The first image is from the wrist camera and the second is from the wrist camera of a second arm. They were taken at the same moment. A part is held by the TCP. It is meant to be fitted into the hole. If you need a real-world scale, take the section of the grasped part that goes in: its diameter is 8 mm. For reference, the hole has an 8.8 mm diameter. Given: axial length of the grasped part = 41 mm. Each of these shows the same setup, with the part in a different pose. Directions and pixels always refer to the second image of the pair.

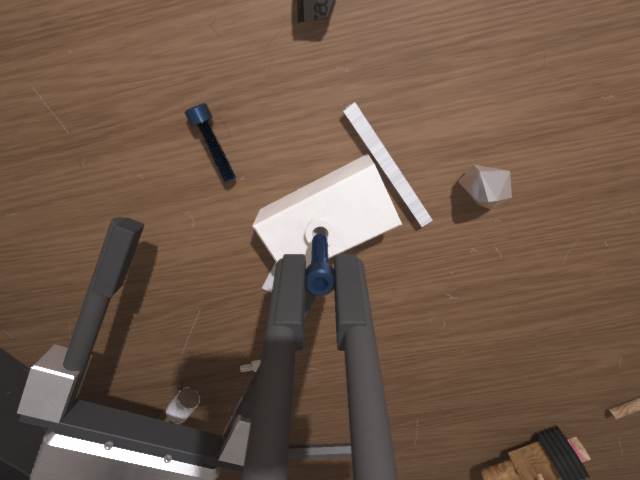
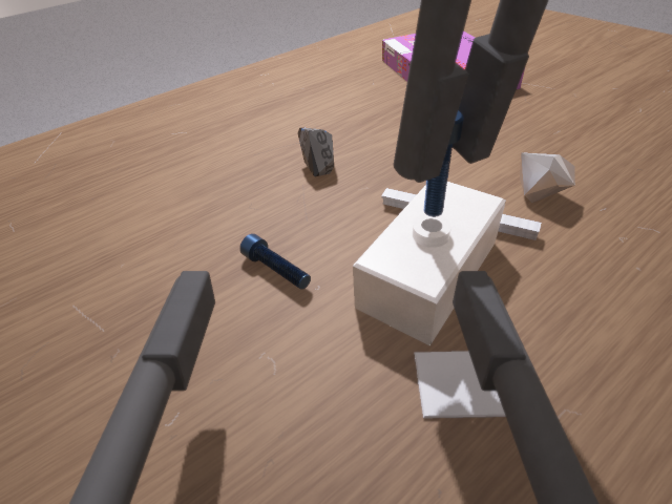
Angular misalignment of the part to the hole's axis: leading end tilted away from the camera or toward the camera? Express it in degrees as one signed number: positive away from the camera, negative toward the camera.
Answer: 0
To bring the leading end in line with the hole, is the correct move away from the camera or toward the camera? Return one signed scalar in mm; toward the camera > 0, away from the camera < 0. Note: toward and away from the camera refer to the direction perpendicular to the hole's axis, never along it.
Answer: -0.2
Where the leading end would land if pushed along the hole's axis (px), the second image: x=431, y=225

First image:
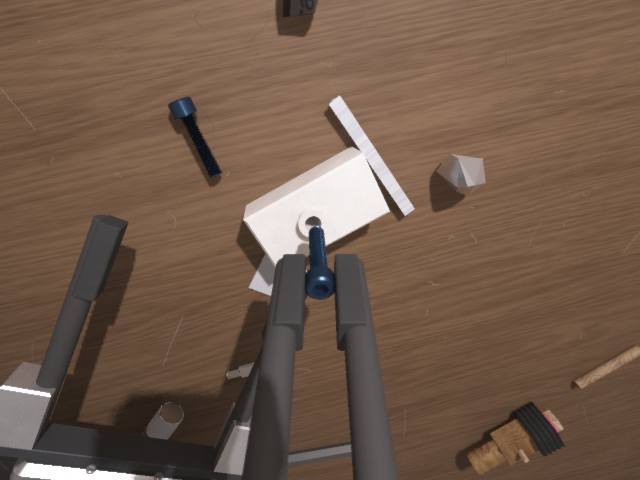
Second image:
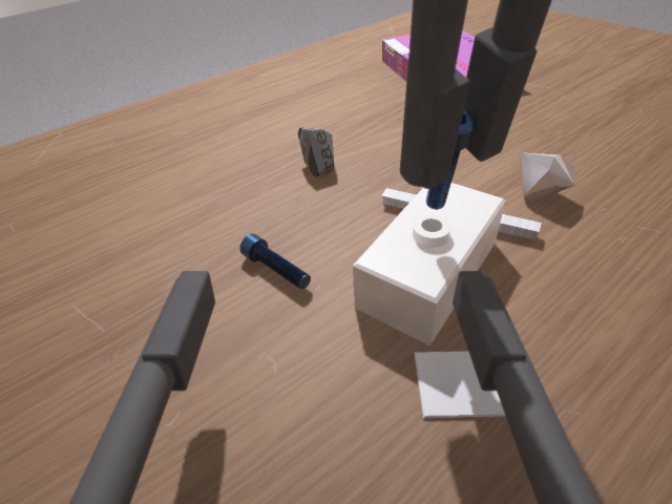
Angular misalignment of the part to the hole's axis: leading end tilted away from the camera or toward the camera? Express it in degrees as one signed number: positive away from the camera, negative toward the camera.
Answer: 13
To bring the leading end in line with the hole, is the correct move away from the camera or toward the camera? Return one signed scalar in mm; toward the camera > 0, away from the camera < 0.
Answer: -0.1
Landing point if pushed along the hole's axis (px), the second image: x=432, y=225

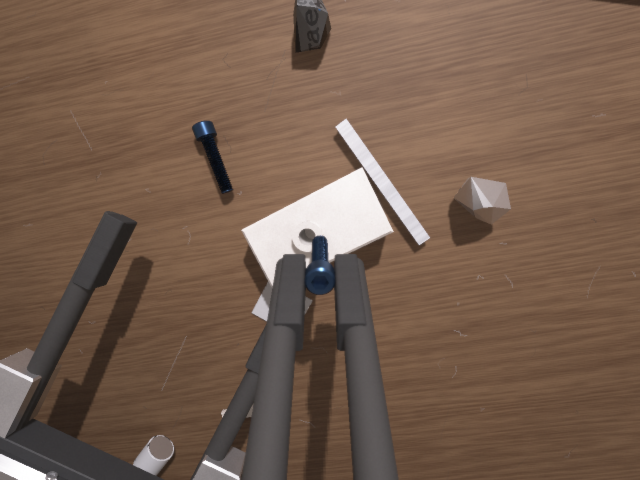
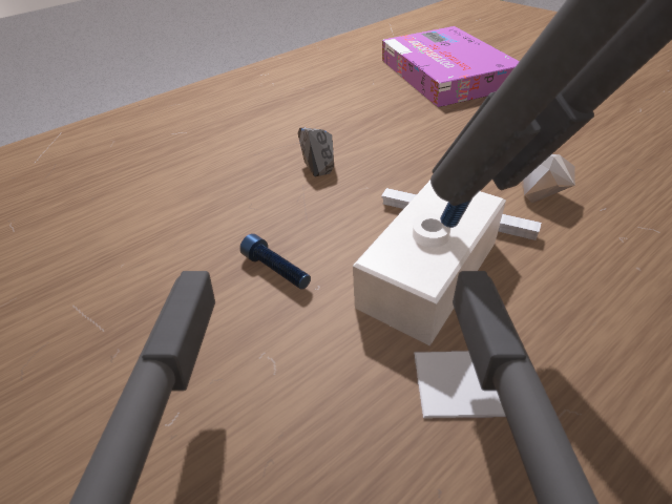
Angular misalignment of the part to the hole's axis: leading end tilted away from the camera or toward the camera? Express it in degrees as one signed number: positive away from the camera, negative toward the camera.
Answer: 7
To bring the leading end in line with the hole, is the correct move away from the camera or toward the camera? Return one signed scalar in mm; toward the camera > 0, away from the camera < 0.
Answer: 2.7
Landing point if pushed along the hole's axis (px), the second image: x=448, y=222

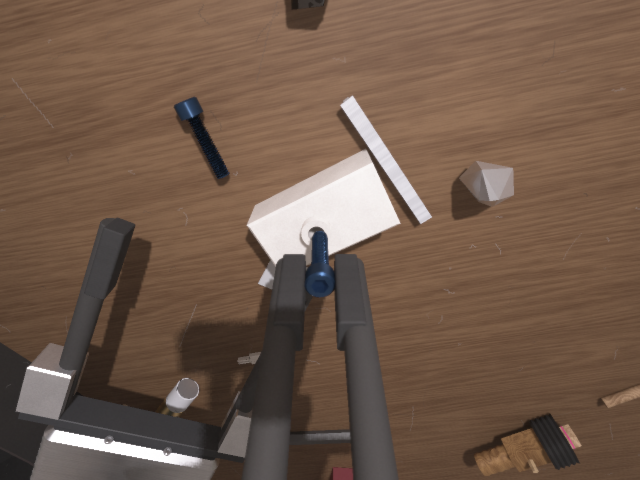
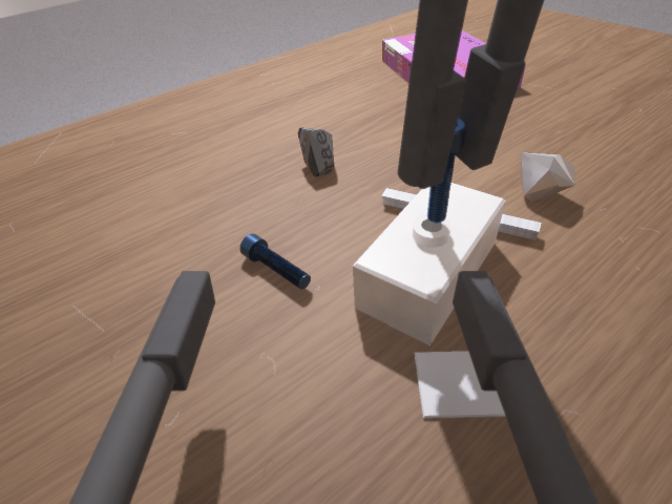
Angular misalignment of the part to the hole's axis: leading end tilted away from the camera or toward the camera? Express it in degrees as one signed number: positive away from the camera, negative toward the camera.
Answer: 0
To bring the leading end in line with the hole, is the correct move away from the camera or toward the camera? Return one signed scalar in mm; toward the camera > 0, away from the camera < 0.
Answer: 1.2
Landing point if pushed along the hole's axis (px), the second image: x=435, y=223

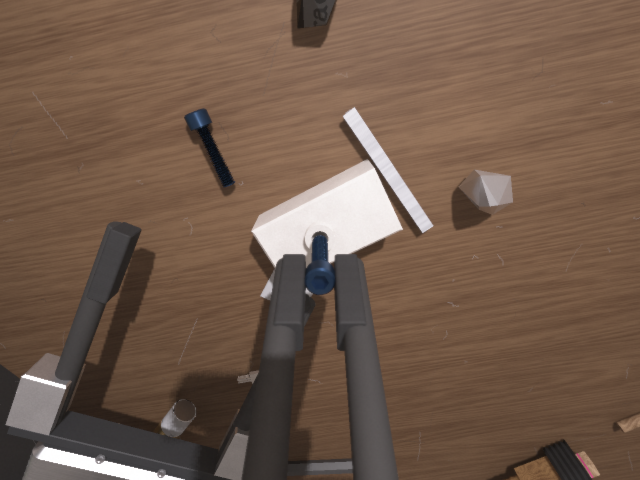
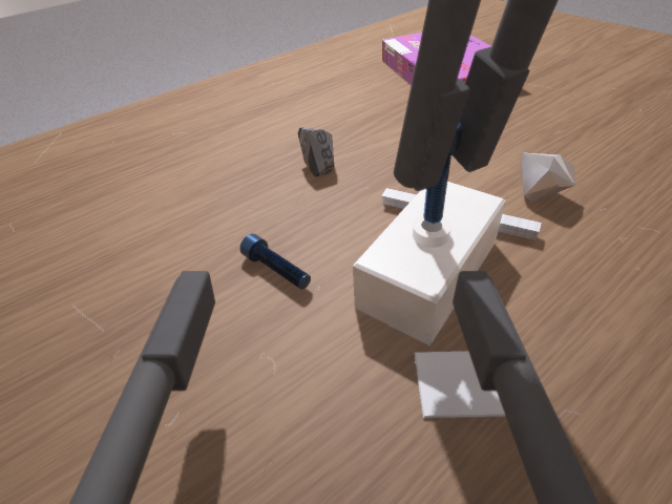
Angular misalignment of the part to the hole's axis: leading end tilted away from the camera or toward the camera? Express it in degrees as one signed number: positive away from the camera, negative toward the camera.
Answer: 0
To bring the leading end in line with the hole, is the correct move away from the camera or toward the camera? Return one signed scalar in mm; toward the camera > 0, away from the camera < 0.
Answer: 0.0
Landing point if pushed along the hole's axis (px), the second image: x=431, y=225

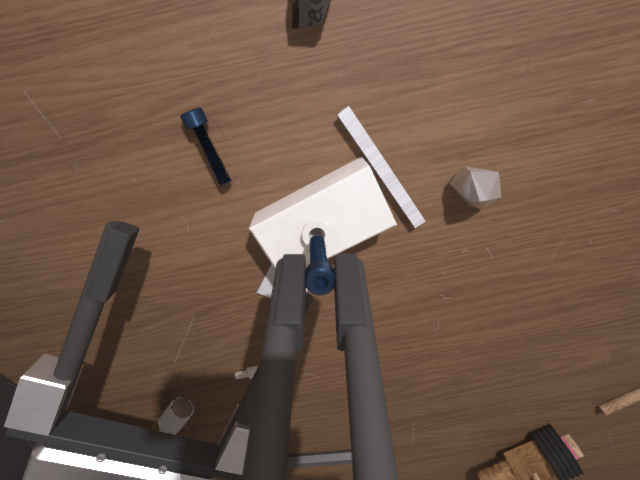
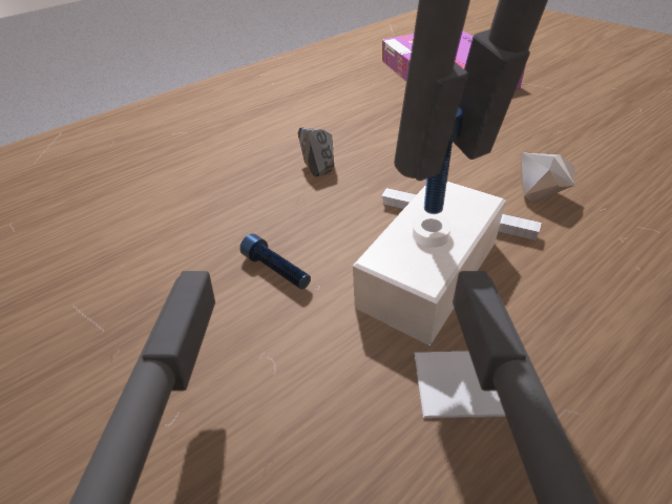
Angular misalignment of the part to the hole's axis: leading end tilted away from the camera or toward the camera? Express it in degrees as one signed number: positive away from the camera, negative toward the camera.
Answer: 0
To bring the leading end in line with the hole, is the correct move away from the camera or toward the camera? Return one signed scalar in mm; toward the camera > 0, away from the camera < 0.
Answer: -0.1
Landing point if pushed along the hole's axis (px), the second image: x=431, y=225
